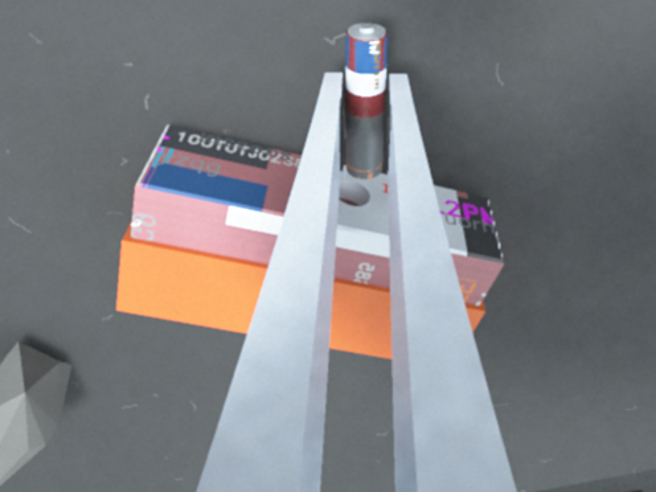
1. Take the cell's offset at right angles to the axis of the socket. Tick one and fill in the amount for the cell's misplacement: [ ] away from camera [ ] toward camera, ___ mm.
Toward camera, 3.5 mm
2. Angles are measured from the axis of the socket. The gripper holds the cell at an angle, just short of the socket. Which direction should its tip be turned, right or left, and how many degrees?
Left, 15 degrees
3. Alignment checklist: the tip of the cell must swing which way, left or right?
left
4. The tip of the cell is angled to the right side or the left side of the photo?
It is angled to the right side.
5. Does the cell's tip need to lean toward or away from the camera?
It needs to lean toward the camera.
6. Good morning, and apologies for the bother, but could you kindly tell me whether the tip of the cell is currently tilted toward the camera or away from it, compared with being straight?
Away
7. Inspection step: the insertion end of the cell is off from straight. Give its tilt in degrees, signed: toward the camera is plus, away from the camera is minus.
-4°
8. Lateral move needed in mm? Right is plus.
-0.8 mm
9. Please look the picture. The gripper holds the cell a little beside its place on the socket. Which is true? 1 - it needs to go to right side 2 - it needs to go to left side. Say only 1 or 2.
2
